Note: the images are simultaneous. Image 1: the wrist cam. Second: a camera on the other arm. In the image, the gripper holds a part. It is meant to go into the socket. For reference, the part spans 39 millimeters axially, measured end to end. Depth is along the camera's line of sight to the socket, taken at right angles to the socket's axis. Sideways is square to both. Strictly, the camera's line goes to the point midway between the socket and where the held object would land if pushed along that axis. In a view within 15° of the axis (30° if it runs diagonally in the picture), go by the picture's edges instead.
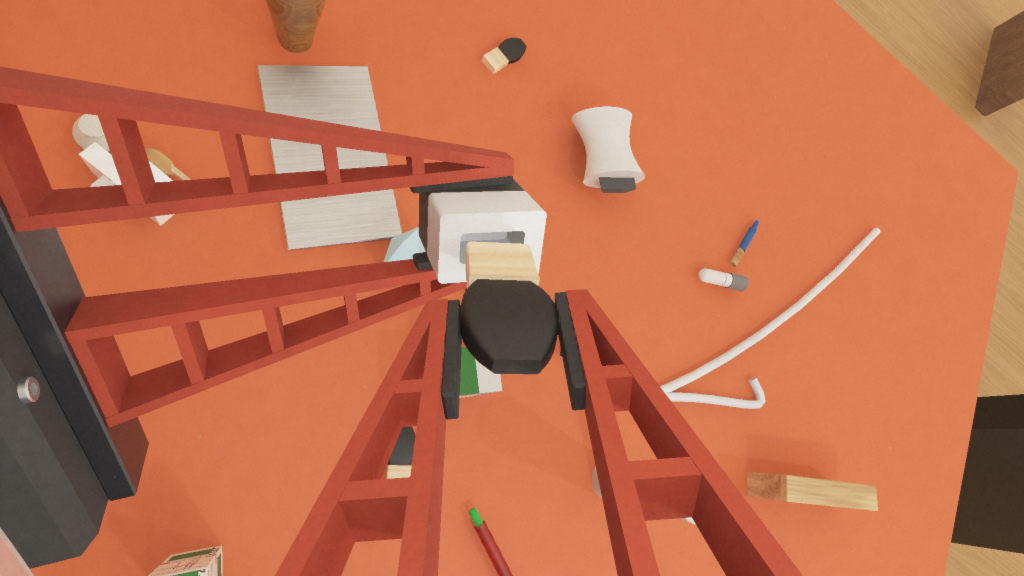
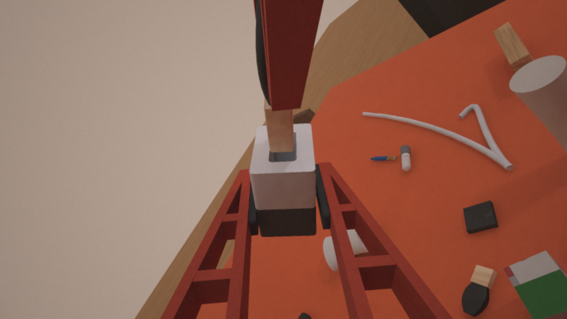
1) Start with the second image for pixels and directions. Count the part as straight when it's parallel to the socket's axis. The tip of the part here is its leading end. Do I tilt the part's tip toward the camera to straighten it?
Yes.
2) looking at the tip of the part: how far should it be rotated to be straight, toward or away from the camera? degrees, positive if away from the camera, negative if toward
-13°
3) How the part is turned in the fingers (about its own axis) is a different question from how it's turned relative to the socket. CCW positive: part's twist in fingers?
-9°
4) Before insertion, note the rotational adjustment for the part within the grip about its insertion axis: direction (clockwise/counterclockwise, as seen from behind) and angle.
Counterclockwise, 9°
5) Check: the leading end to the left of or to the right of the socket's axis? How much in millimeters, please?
0.0 mm
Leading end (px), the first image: [497, 254]
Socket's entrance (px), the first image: [492, 247]
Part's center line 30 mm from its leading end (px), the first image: [511, 335]
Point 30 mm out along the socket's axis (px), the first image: [540, 320]
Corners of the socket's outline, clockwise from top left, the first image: [460, 233], [525, 230], [522, 260], [459, 264]
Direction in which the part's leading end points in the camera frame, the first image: [-0.10, -0.52, 0.85]
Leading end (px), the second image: [282, 134]
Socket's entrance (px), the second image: [283, 145]
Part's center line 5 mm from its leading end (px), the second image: [280, 120]
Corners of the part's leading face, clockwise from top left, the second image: [272, 119], [292, 118], [293, 151], [270, 152]
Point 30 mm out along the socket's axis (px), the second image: [273, 34]
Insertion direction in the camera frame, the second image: [0.08, 0.81, 0.58]
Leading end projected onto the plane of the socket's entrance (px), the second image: [283, 145]
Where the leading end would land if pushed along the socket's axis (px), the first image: [492, 247]
